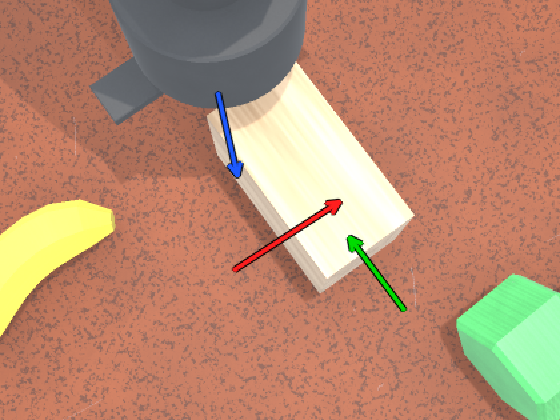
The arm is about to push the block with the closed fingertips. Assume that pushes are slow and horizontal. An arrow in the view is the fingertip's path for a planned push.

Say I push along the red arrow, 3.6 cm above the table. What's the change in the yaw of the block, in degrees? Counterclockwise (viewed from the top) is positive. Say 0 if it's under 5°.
40
